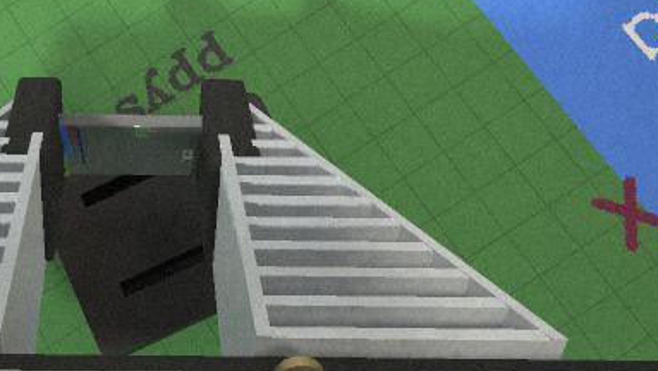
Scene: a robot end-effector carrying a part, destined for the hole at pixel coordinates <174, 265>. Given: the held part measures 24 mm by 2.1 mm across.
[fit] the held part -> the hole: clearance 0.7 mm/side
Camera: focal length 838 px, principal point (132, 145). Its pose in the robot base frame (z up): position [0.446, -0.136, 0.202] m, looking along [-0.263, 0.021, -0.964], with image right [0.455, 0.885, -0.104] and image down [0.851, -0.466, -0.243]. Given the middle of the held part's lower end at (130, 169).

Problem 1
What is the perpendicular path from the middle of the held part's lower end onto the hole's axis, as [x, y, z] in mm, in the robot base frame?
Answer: [19.0, -1.2, 0.0]

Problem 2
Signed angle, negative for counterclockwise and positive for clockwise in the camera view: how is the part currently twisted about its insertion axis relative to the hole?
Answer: 25°

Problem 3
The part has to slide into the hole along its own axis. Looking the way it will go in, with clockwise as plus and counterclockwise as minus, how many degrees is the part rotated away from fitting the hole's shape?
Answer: +25°

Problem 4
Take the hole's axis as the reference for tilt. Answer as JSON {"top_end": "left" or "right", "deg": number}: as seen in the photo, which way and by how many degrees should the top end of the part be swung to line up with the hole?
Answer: {"top_end": "left", "deg": 6}

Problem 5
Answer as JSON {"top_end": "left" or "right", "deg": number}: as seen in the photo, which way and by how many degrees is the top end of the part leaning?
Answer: {"top_end": "right", "deg": 6}

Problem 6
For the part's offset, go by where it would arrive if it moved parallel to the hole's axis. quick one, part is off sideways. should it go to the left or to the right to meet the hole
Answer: to the right

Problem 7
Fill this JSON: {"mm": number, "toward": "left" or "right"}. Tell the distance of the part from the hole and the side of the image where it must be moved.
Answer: {"mm": 8, "toward": "right"}

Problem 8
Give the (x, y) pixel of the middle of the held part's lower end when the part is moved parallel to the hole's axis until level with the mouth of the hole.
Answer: (139, 188)

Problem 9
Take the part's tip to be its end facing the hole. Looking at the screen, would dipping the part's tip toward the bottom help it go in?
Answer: No

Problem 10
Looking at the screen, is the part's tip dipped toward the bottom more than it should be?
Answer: Yes

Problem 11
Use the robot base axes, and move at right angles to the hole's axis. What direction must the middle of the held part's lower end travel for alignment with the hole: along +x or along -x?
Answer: +x

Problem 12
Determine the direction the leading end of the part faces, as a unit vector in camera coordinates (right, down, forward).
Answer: [-0.01, 0.29, 0.96]

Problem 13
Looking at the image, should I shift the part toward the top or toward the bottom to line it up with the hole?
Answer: Shift it toward the bottom of the image.

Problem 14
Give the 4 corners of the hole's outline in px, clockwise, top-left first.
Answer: (118, 283), (223, 234), (230, 248), (125, 297)

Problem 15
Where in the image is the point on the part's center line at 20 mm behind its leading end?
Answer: (130, 141)
